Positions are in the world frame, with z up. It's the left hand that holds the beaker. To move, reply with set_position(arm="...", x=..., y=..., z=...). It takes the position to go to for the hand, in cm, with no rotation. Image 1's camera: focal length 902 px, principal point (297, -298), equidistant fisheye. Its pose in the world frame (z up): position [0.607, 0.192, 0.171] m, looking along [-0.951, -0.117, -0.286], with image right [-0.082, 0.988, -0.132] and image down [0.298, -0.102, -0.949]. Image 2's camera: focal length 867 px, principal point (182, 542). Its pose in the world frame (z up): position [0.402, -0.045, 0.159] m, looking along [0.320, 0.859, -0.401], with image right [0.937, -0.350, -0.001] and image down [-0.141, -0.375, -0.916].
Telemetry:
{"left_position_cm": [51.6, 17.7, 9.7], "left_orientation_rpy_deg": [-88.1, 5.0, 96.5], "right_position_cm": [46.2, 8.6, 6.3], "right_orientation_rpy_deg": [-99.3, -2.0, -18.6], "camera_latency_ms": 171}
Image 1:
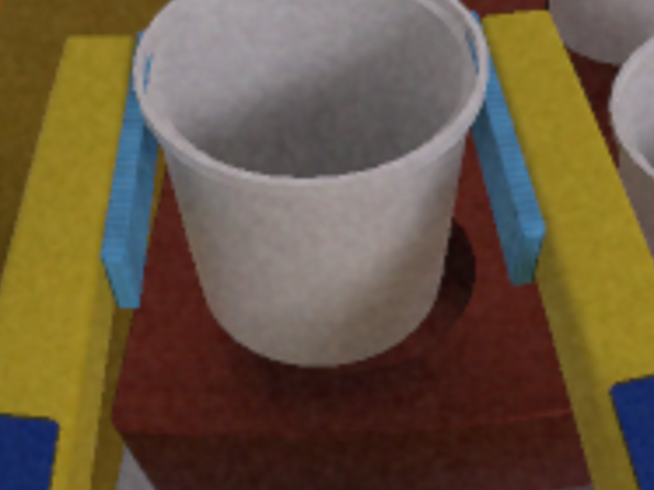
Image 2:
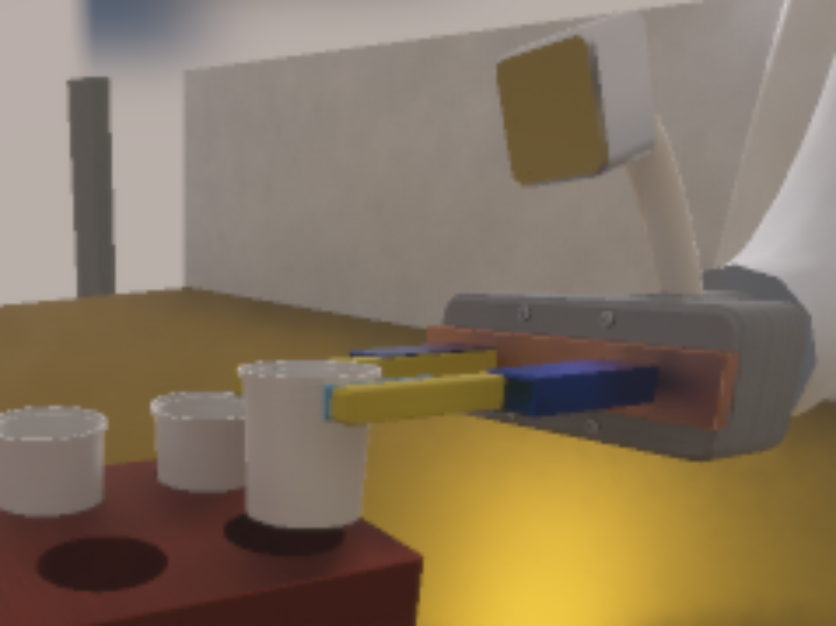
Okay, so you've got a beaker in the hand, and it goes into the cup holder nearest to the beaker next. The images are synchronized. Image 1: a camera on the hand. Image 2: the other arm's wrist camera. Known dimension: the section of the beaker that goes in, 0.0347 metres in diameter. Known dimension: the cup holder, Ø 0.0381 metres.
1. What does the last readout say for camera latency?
171 ms

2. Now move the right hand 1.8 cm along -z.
set_position(arm="right", x=46.2, y=8.6, z=4.5)

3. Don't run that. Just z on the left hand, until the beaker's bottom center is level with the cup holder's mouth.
set_position(arm="left", x=51.6, y=17.7, z=9.0)
